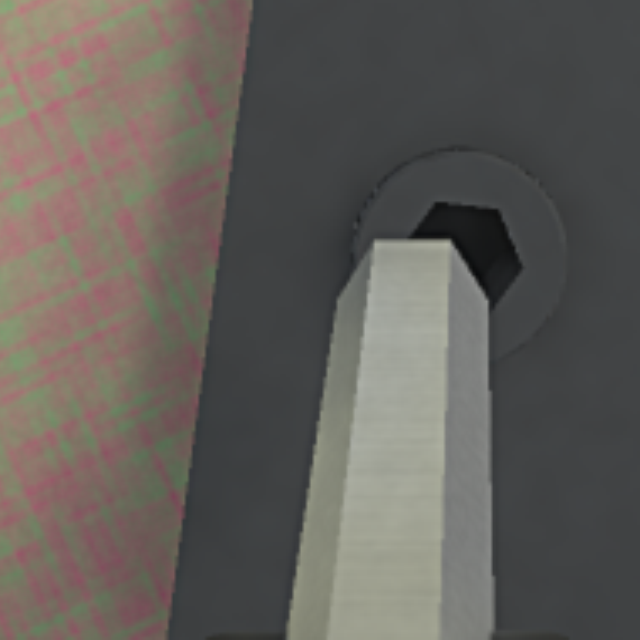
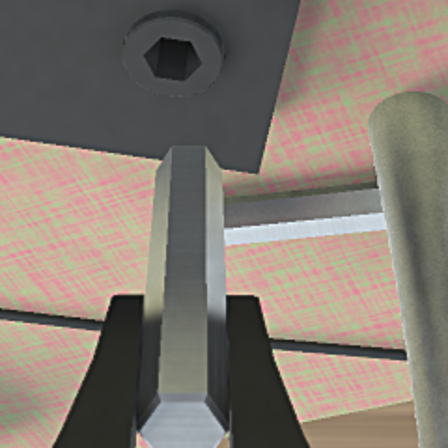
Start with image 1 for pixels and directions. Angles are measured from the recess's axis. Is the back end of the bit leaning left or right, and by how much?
Left, 3°

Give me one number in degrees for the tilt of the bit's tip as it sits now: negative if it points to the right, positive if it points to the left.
-3°

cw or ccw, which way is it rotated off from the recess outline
ccw

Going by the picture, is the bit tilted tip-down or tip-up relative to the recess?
tip-up

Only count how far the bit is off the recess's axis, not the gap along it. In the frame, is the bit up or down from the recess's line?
It's up from the line in the frame.

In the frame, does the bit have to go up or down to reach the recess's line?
It has to go down in the frame.

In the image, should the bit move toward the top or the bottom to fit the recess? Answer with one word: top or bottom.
bottom

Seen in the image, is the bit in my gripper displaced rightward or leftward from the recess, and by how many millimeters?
Leftward, 4.3 mm
